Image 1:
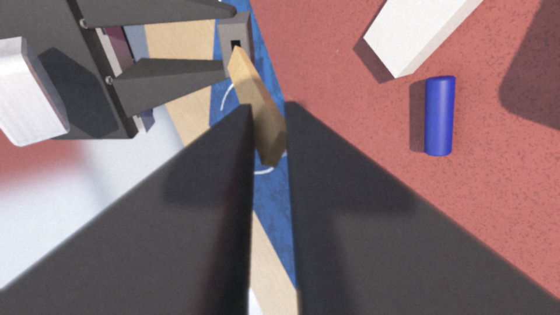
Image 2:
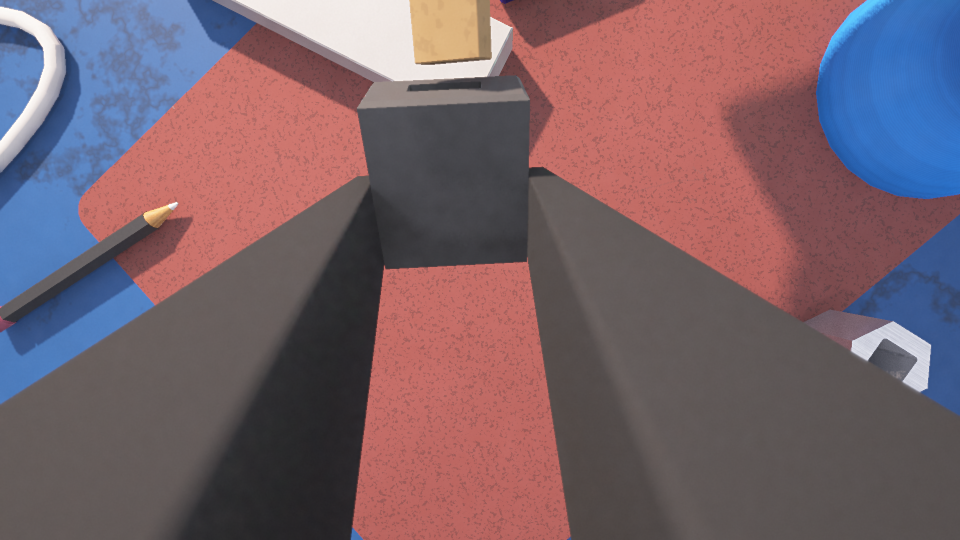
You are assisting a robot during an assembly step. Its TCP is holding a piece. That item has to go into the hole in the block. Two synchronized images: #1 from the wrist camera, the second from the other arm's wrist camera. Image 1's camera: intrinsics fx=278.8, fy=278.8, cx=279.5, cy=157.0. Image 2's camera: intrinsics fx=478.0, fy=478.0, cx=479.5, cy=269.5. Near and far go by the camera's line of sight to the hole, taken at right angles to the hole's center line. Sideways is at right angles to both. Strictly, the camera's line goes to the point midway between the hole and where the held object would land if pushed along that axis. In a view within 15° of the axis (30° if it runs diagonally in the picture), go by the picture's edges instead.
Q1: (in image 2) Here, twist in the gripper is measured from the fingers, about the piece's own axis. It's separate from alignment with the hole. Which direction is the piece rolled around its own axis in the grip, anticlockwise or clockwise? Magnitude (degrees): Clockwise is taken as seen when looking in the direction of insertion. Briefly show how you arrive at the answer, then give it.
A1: Across its tip, its midline runs from (421,64) to (486,59)
Square in the fingers, that would run from (415,64) to (490,60)
So it's rolled about 28° clockwise
So: 28° clockwise

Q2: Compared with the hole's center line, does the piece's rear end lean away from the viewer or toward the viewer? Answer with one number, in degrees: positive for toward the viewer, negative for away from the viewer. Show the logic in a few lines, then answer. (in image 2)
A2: If it were straight, the piece would be seen about 80° from end-on
It's seen about 94° from end-on
Its rear end leans 94 - 80 = 14° away from the viewer, so its tip points toward the viewer
So: -14

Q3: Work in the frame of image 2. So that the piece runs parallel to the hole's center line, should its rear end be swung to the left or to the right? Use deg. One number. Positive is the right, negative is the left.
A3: 0

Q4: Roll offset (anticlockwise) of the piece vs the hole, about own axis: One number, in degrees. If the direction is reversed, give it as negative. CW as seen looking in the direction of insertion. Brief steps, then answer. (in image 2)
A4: Across its tip, its midline runs from (421,64) to (486,59)
Matched to the hole, that would run from (415,64) to (490,60)
So it's rolled about 28° clockwise
So: -28

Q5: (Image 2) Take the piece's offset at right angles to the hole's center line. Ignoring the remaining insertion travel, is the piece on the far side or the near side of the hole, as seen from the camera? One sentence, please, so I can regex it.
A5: It is on the near side.

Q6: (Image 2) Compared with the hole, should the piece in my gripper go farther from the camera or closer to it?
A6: It should go farther from the camera.

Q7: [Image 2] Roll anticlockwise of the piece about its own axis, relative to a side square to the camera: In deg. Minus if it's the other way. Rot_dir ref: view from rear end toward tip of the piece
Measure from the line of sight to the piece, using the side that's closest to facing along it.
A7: -29

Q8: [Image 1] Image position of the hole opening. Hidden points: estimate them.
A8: (236,52)

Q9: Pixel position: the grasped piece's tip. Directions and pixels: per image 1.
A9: (235,58)

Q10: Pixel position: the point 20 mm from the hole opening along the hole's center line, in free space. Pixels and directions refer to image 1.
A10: (233,64)

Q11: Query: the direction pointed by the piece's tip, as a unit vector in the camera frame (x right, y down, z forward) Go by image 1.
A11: [-0.26, -0.58, 0.77]

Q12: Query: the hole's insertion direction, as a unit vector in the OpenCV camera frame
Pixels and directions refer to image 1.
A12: [-0.03, -0.61, 0.79]

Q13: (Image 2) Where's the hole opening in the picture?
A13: (444,86)

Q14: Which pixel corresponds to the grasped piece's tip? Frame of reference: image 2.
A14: (453,62)

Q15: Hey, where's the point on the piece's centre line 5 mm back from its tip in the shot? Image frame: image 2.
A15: (451,31)

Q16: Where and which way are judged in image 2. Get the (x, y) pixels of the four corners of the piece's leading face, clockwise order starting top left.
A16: (414,64), (479,58), (492,59), (429,65)

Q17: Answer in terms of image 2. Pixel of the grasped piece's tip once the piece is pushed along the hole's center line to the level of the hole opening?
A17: (454,86)

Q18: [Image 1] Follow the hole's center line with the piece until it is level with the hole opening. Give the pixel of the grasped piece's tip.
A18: (236,56)
